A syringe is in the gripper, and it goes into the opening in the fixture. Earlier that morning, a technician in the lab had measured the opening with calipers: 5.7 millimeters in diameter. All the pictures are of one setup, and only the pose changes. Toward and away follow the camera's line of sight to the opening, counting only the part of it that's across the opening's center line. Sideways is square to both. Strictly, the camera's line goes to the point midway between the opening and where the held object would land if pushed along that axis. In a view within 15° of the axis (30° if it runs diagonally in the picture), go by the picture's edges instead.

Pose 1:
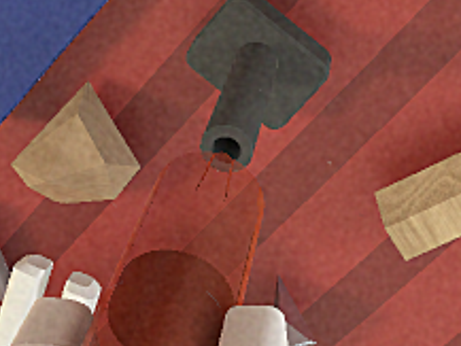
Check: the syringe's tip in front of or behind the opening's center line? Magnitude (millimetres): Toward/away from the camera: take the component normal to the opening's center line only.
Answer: 0 mm
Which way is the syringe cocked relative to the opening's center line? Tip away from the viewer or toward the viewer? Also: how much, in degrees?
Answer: 0°
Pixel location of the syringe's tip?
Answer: [221, 162]

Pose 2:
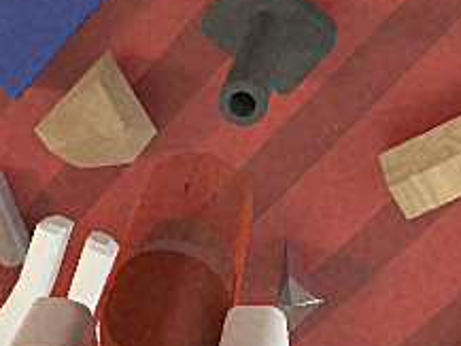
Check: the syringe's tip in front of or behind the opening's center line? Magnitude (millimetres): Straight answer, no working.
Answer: Behind, 4 mm
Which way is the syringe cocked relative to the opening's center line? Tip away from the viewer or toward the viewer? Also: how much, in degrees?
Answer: Away, 1°
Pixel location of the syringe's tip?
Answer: [208, 163]

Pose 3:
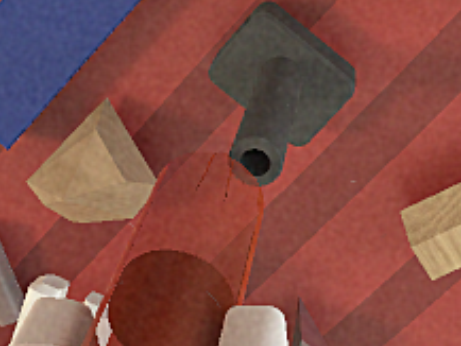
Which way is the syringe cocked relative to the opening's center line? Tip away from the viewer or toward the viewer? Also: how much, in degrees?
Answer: Toward, 2°
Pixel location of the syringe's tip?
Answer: [221, 162]

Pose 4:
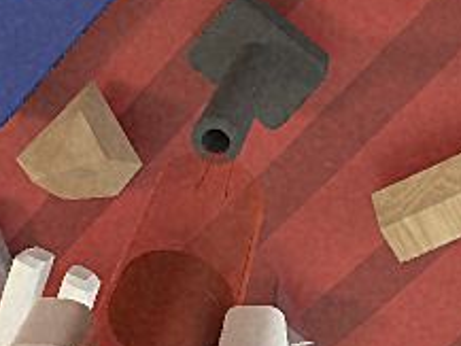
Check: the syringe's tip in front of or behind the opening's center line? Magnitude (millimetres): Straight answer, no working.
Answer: In front, 2 mm
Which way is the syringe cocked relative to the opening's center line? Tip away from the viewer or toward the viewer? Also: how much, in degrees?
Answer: 0°
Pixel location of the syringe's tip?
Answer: [221, 162]

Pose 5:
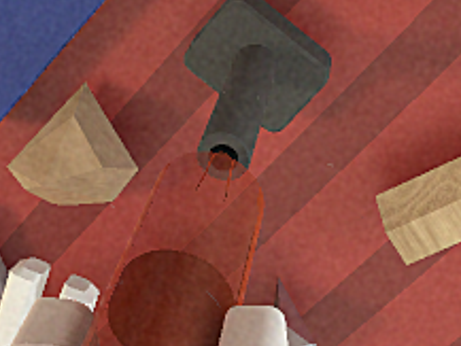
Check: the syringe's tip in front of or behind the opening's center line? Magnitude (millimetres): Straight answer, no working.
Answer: 0 mm
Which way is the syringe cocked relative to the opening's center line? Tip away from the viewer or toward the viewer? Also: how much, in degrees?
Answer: Away, 1°
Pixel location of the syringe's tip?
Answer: [221, 162]
